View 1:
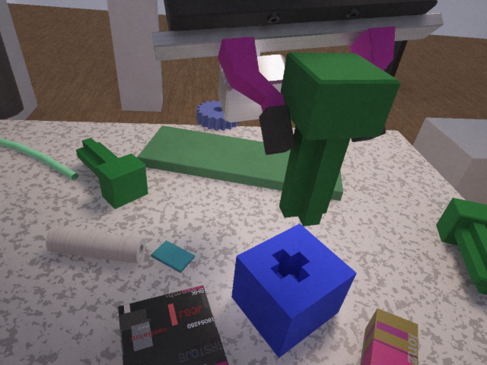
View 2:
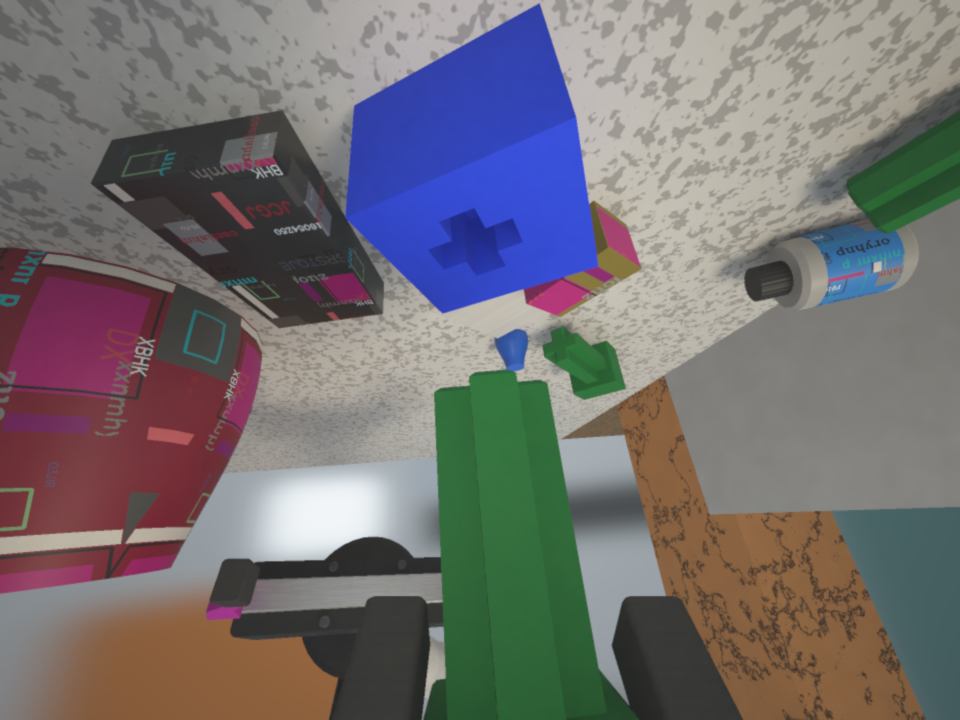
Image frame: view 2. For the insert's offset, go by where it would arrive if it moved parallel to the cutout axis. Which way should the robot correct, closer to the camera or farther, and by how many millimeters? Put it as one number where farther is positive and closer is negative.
+1.8 mm
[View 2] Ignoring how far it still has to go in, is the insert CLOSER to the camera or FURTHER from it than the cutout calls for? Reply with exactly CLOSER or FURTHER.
CLOSER
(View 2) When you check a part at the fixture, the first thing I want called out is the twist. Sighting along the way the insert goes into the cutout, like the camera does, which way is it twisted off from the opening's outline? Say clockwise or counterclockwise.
clockwise
